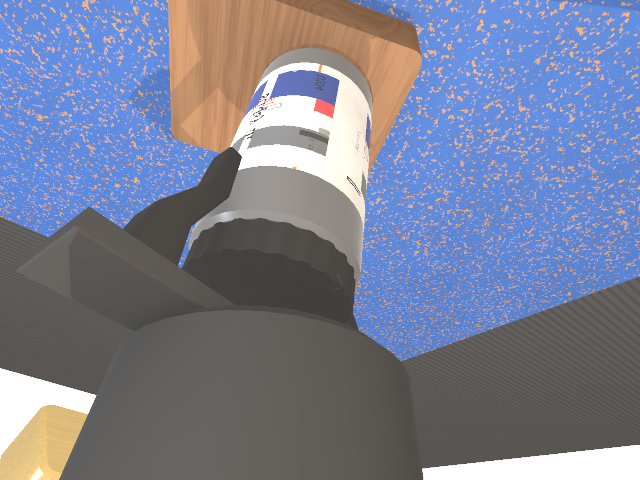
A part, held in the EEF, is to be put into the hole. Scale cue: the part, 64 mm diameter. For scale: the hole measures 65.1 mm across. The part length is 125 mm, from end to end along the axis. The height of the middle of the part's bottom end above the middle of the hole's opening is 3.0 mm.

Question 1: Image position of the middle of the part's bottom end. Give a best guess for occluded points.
(314, 105)

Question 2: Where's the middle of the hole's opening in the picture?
(315, 104)

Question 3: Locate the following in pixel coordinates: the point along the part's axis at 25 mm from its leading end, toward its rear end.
(308, 131)

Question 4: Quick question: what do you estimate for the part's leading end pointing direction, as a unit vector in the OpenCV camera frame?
[0.13, -0.78, 0.62]

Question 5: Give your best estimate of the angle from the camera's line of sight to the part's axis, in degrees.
33

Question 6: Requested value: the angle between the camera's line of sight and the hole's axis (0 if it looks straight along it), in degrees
29

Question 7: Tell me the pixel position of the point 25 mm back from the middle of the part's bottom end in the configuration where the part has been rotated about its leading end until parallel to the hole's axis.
(309, 130)

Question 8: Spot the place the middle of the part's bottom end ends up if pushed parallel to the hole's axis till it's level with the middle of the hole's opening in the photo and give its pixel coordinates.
(315, 102)

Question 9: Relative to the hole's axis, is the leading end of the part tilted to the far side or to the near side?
Near side

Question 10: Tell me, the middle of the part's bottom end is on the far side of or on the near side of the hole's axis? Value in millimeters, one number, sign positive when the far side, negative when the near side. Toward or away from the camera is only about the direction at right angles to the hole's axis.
-1

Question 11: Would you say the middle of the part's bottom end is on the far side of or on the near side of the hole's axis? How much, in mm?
1 mm to the near side

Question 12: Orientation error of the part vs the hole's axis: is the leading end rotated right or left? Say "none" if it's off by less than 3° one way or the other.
none
